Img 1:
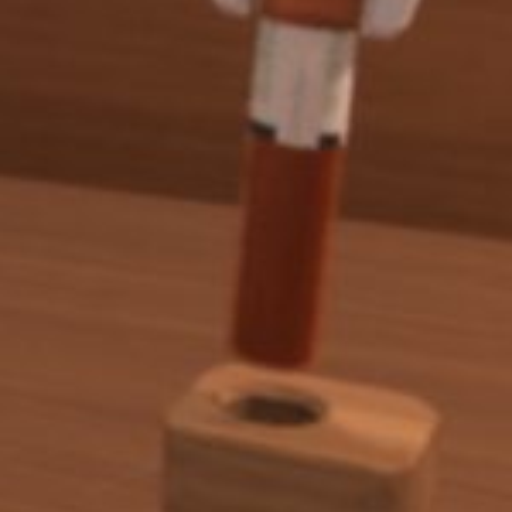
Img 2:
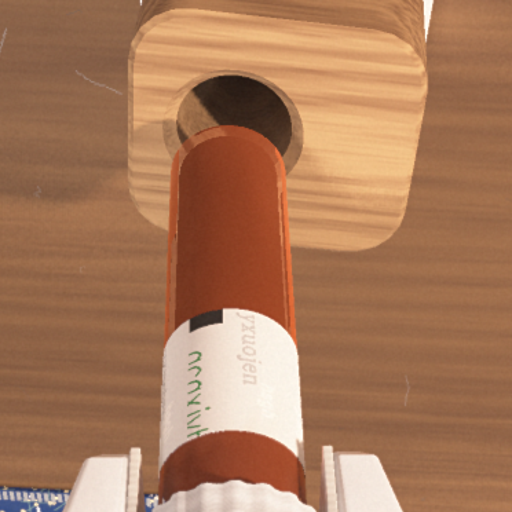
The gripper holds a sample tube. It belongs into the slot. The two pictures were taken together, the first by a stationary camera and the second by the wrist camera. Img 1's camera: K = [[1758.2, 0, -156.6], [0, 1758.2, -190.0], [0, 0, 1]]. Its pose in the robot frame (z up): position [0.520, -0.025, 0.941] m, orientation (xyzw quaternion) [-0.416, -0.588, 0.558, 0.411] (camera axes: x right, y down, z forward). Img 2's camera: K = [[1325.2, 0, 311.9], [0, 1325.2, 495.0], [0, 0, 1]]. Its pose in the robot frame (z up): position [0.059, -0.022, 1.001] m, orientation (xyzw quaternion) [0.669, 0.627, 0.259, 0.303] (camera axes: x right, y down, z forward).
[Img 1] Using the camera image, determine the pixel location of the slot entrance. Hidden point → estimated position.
(270, 404)

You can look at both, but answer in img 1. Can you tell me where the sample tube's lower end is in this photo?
(270, 358)

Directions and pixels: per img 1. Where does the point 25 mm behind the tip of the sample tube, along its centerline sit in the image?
(284, 232)

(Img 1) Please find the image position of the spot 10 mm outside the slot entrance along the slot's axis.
(271, 353)

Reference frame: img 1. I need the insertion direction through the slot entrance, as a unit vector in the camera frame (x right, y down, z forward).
[-0.02, 1.00, 0.04]

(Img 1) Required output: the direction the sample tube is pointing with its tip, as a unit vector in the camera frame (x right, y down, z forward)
[-0.09, 0.99, 0.08]

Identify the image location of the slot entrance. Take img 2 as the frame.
(233, 134)

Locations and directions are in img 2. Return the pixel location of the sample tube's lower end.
(228, 172)

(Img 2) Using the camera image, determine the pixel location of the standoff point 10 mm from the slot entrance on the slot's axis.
(228, 169)

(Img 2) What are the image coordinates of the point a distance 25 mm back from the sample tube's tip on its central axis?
(229, 271)

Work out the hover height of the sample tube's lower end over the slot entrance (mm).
9 mm

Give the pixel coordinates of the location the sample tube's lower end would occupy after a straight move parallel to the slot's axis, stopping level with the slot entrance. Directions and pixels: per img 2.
(232, 139)

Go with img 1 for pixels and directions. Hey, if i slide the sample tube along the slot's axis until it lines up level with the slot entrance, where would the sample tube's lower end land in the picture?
(268, 405)

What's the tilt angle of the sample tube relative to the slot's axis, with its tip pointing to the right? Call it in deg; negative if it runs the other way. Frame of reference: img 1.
-5

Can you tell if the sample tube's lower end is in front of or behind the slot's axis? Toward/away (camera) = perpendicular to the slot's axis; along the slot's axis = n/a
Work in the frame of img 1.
In front

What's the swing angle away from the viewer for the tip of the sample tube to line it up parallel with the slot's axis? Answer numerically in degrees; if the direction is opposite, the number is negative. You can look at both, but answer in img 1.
-1
